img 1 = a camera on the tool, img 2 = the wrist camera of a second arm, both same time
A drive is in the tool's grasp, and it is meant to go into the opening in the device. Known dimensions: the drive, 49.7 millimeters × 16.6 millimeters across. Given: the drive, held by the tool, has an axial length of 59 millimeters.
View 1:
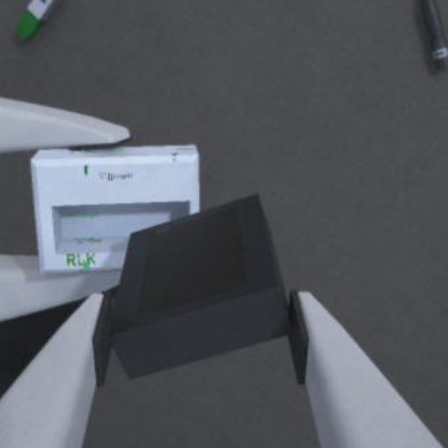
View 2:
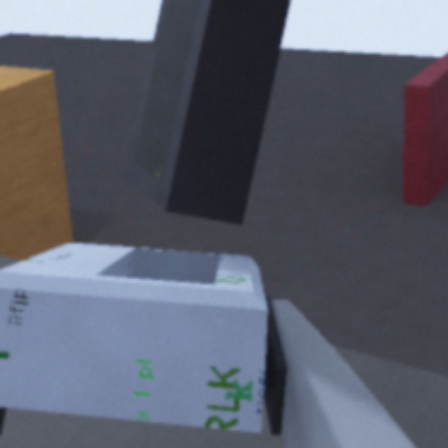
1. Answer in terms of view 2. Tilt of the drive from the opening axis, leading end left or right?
left

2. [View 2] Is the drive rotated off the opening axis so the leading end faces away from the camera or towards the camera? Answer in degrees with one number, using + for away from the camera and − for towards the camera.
5

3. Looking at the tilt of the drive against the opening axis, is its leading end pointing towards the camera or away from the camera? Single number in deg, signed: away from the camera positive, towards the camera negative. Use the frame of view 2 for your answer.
5

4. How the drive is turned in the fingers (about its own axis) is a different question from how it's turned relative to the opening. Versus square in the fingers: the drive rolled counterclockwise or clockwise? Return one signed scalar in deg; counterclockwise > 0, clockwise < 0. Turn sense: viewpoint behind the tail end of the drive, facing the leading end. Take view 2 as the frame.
19

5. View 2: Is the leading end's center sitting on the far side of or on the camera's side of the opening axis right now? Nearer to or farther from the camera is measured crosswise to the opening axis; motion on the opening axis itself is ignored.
far side

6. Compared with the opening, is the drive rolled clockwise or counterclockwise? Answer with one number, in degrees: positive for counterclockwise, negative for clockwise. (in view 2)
19

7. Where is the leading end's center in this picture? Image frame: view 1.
(200, 232)

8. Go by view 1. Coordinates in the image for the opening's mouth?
(123, 227)

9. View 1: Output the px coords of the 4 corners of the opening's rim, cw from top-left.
(51, 206), (190, 200), (191, 248), (55, 254)

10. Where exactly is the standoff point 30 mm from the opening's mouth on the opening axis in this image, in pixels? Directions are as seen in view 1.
(118, 257)

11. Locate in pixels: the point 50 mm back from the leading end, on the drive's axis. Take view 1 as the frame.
(201, 315)

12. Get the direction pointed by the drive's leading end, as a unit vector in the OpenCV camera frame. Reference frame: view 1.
[-0.02, -0.39, 0.92]

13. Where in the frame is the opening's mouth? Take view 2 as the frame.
(167, 263)

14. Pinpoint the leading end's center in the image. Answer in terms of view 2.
(176, 198)

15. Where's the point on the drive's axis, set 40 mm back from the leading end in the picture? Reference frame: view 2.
(212, 29)

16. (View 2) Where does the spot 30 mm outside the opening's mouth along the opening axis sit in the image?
(176, 111)

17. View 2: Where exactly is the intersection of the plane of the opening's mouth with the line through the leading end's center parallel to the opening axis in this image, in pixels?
(173, 249)

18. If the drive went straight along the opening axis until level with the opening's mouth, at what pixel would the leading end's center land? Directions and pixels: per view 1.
(198, 221)
